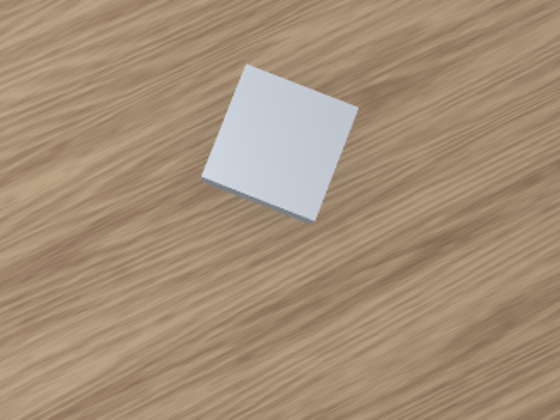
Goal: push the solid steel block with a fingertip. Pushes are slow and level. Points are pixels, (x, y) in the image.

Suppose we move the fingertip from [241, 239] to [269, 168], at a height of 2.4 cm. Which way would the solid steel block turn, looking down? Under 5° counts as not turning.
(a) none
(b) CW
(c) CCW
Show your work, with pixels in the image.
In the image, it goes mostly up.
The center of mass is at [278, 146].
The push's line passes through the center of mass.
Pushing up, through the center of mass, slides it with almost no turn.
Answer: a
